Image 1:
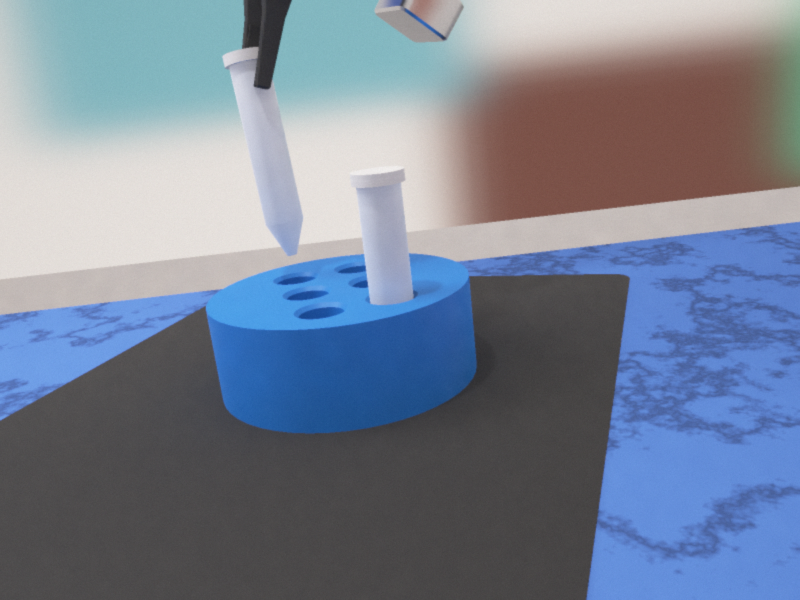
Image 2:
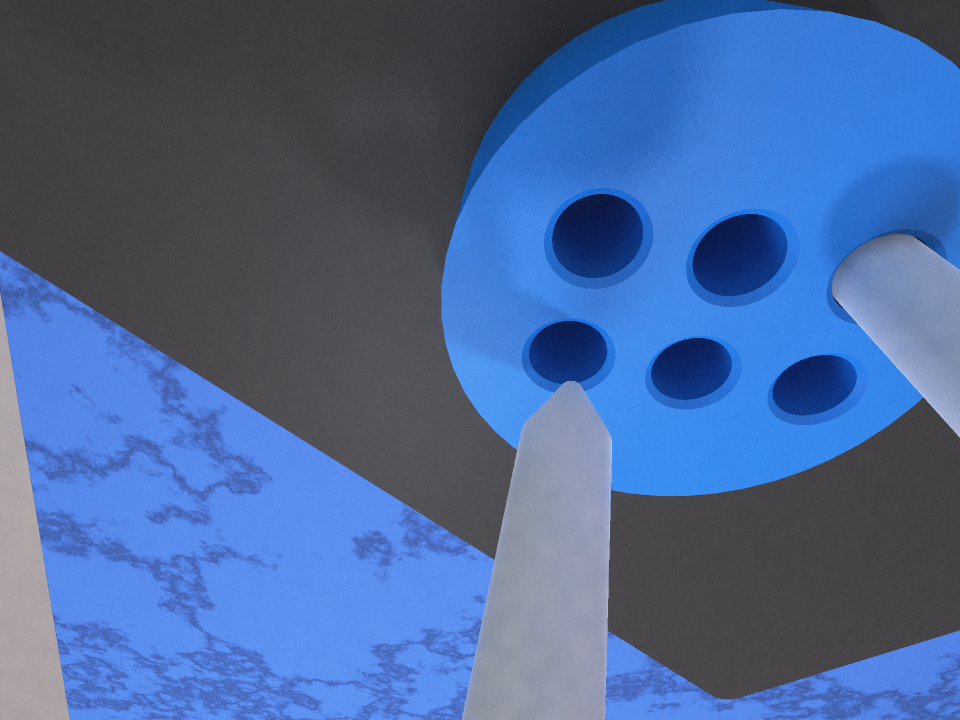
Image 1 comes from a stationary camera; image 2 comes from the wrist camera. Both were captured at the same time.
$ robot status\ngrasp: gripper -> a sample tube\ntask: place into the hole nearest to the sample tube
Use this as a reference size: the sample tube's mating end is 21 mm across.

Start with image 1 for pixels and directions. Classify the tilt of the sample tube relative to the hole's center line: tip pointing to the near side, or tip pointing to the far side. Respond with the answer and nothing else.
Near side
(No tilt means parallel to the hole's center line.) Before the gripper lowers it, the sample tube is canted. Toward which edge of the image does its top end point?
Left
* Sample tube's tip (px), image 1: (292, 254)
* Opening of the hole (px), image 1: (295, 278)
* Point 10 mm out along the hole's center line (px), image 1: (293, 260)
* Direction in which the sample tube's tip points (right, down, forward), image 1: [0.20, 0.97, 0.17]
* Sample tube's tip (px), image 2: (571, 388)
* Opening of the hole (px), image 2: (568, 358)
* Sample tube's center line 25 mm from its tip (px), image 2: (563, 461)
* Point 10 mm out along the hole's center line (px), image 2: (570, 380)
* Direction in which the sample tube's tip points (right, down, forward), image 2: [0.20, -0.61, 0.77]
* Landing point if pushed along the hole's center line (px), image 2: (568, 358)
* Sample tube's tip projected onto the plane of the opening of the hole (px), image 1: (295, 278)
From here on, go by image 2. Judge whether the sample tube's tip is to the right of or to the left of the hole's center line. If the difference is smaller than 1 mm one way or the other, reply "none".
none
